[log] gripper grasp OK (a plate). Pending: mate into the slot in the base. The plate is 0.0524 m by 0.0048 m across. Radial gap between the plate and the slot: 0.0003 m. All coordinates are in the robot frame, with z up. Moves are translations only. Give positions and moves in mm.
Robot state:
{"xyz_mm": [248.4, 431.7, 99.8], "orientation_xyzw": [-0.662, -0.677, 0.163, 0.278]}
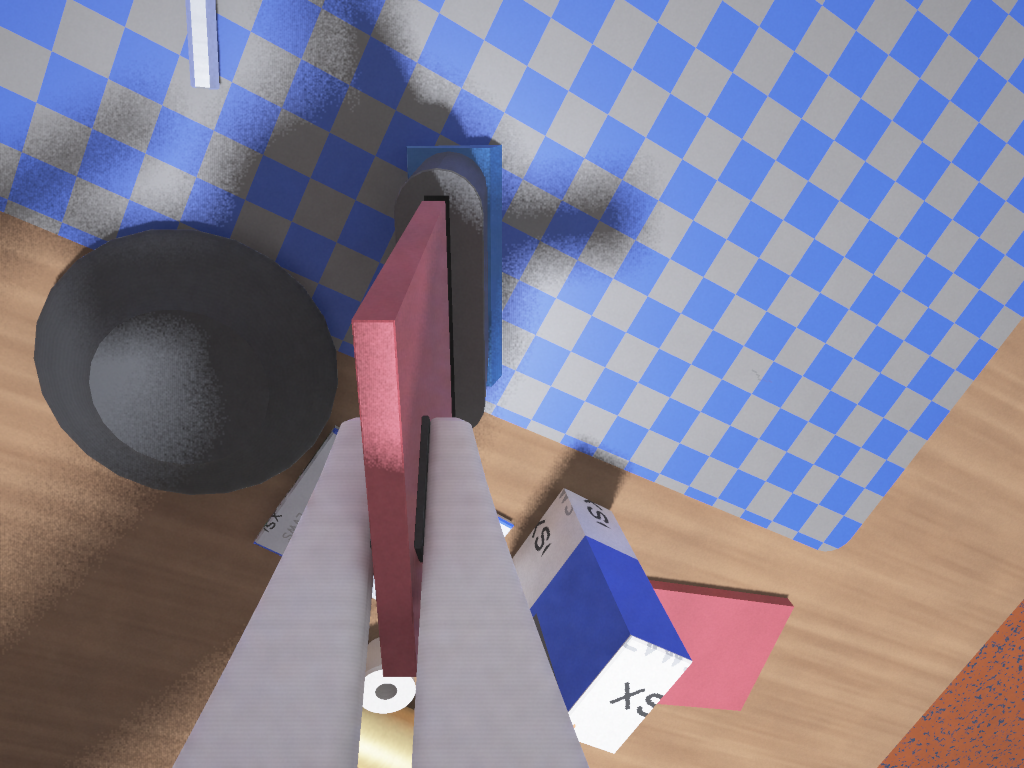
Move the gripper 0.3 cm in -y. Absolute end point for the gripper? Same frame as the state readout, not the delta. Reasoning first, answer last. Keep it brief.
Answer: Now at [248.4, 431.7, 99.8]
Move by [0.0, -3.0, 0.0]
x: 248.4 + 0.0 = 248.4
y: 431.7 - 3.0 = 428.7
z: 99.8 + 0.0 = 99.8
So: [248.4, 428.7, 99.8]
